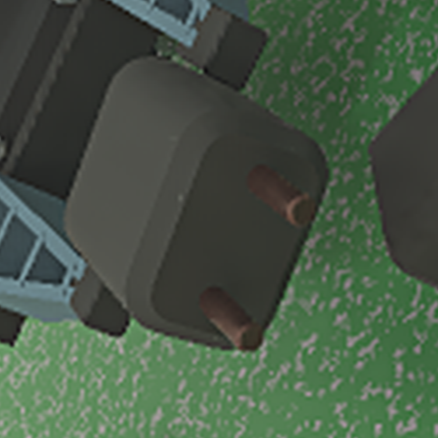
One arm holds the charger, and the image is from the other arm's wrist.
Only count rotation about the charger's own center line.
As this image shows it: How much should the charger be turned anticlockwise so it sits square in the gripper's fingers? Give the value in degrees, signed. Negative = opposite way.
-5
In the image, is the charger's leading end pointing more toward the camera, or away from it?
Toward
